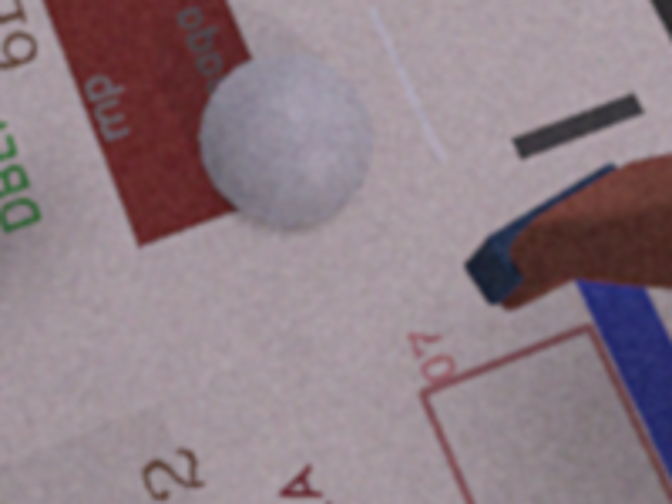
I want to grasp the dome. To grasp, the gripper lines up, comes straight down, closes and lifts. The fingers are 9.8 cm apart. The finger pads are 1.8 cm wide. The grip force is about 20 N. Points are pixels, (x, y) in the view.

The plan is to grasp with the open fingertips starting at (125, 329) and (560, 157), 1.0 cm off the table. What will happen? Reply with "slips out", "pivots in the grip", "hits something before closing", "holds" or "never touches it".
never touches it
